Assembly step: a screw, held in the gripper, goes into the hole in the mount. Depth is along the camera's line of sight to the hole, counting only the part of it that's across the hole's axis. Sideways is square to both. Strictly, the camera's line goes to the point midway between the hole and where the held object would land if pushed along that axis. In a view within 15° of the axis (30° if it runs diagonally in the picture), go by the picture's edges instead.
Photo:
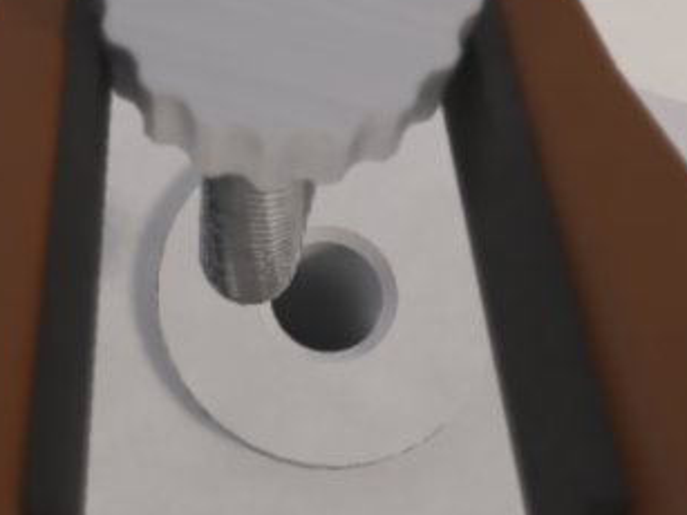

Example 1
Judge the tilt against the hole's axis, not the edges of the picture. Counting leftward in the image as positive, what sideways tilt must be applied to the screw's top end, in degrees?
-3.6°

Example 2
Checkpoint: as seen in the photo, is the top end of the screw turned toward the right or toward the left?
left

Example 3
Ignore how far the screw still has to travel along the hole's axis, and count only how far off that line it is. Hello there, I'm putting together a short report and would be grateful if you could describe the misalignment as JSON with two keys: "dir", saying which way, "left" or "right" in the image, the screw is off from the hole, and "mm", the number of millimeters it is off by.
{"dir": "left", "mm": 5.4}

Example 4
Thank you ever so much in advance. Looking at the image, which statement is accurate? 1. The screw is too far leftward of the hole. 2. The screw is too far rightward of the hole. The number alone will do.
1

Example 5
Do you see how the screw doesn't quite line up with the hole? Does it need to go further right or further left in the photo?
It needs to go further right.

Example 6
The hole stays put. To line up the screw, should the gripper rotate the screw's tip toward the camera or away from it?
Rotate the tip 1.9° toward the camera.
